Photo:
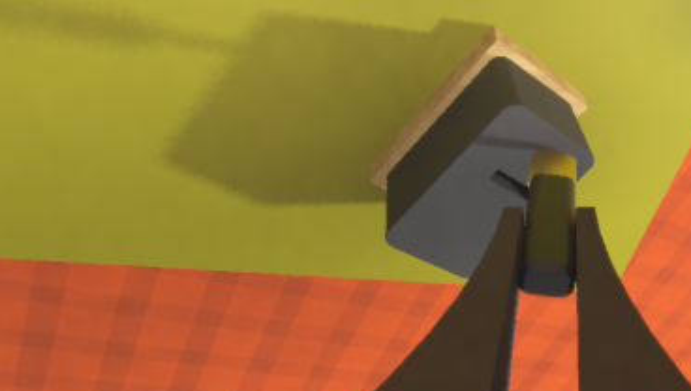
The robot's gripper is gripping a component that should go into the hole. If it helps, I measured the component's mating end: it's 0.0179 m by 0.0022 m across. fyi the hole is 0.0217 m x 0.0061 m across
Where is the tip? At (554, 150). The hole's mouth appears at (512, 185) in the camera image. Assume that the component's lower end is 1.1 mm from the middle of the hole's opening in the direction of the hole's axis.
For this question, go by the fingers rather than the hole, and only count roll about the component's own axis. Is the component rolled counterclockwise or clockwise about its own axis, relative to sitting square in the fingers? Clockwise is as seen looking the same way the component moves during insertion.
clockwise
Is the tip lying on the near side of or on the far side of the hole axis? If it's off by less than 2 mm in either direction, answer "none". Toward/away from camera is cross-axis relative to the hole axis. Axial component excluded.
near side
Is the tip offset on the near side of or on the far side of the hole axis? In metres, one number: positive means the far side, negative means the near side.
-0.0123
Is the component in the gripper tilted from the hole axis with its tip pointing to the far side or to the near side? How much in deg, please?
far side, 15°
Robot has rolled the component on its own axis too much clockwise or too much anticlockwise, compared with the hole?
anticlockwise
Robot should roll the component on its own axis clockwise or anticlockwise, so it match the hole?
clockwise
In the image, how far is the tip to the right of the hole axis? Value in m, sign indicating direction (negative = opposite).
0.0208
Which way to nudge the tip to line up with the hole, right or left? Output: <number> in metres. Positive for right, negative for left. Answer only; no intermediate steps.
-0.0208
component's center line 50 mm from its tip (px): (550, 211)
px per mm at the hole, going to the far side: 1.8
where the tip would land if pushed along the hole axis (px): (553, 149)
